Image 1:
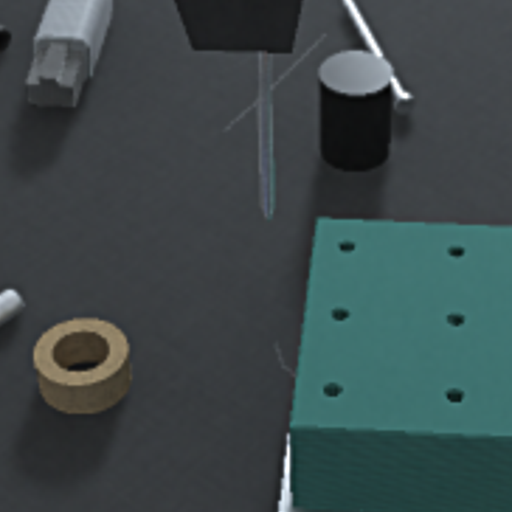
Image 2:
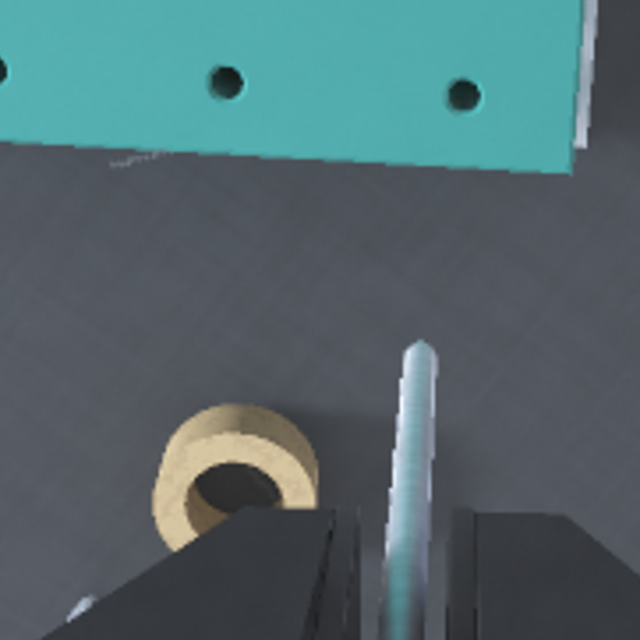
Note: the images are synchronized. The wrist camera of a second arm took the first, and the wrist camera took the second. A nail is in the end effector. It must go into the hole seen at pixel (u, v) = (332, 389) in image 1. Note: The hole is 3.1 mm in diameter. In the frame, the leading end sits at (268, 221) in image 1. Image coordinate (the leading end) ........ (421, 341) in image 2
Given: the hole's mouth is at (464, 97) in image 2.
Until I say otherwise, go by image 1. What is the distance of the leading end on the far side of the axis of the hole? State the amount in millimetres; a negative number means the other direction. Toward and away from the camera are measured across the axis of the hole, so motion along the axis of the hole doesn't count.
2

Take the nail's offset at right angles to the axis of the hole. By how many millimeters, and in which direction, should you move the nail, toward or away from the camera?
2 mm toward the camera

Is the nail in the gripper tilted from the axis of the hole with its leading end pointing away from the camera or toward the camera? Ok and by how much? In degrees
Away, 3°
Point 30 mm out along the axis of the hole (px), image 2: (447, 175)
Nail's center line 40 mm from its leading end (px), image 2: (402, 607)
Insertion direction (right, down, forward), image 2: [0.04, -0.40, 0.92]
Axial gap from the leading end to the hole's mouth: 37 mm
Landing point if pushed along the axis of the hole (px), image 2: (447, 210)
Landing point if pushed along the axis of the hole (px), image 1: (272, 382)

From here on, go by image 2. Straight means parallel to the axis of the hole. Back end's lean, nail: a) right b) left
a

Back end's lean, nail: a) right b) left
a
